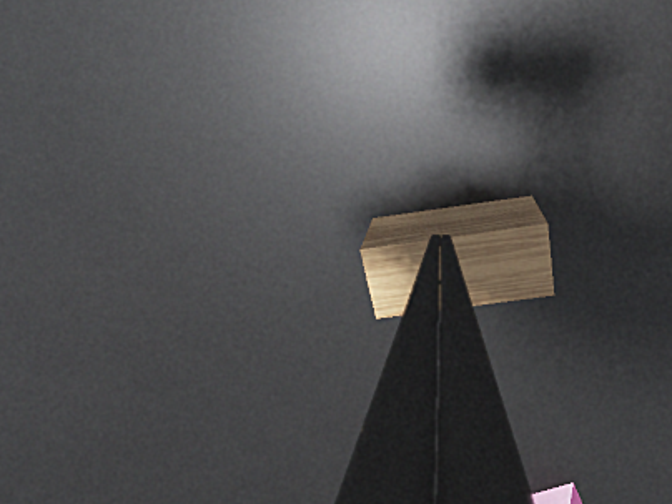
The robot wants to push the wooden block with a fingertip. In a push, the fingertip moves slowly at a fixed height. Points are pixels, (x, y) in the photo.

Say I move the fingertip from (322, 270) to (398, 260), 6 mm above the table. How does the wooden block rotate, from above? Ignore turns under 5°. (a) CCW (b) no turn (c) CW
b
